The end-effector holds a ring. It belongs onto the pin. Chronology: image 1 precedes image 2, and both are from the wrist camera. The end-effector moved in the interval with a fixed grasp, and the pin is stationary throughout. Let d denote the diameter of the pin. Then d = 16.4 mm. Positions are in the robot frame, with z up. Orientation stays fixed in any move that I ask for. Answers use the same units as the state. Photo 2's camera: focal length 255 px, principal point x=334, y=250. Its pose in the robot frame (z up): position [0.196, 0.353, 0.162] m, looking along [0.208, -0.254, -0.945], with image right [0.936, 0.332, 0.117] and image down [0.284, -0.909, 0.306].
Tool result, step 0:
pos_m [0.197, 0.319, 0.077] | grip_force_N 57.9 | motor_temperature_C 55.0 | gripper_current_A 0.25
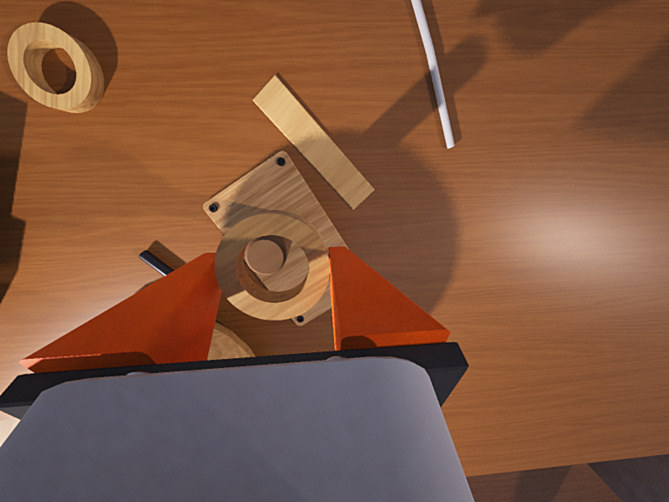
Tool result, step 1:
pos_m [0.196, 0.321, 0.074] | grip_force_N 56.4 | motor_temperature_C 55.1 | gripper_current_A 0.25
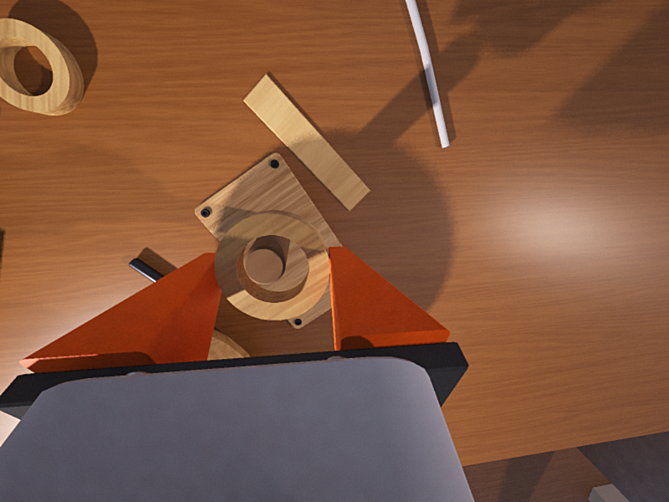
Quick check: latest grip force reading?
56.4 N
